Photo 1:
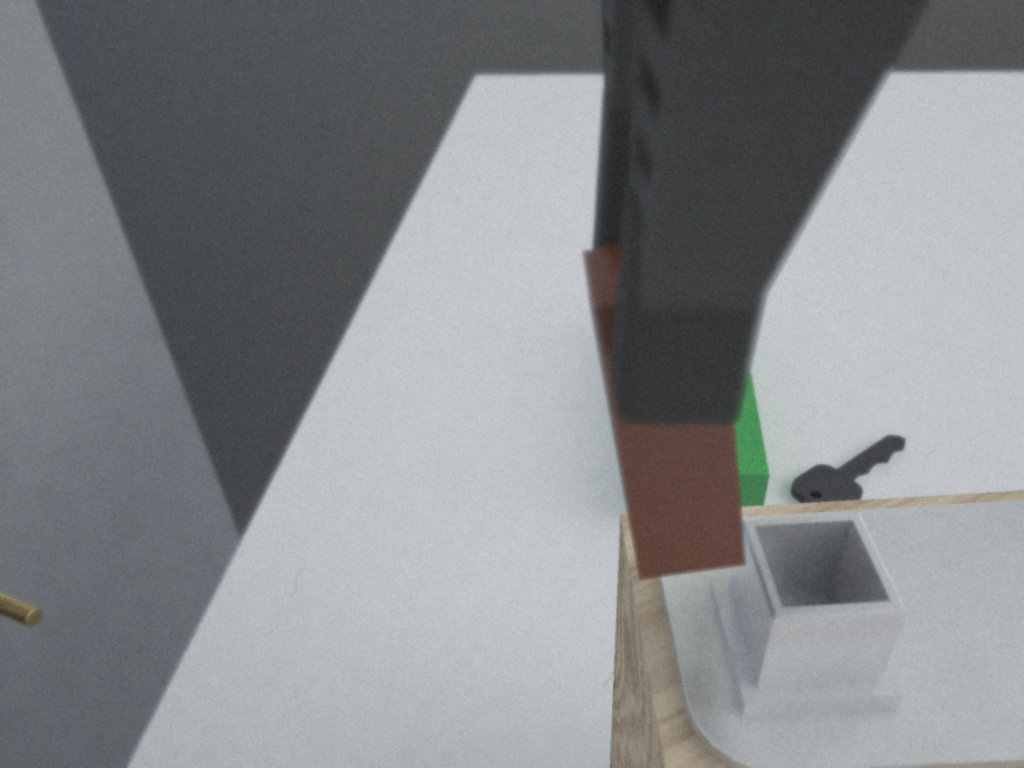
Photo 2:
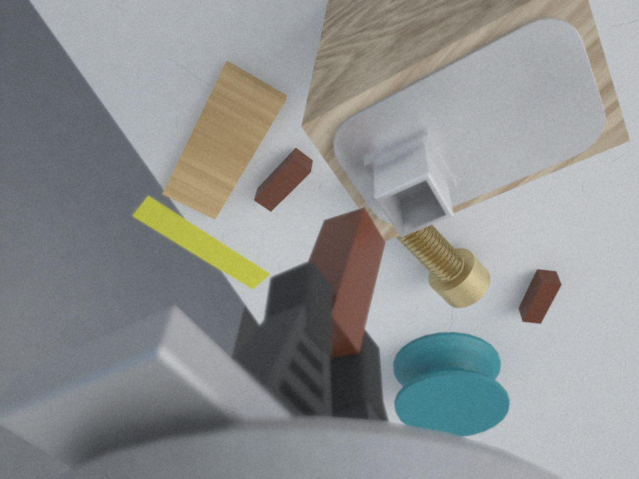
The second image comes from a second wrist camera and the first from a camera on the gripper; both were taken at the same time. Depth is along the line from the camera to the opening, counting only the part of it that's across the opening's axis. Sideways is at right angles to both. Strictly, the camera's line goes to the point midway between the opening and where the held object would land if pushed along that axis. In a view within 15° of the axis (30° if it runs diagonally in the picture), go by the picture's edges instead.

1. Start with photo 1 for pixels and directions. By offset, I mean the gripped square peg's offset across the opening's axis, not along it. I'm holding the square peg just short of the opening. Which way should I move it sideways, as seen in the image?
Right.
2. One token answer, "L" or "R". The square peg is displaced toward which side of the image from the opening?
L
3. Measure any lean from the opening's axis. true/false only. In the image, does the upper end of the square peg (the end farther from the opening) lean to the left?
true
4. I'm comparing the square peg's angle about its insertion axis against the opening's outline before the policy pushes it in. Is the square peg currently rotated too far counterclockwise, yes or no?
No.
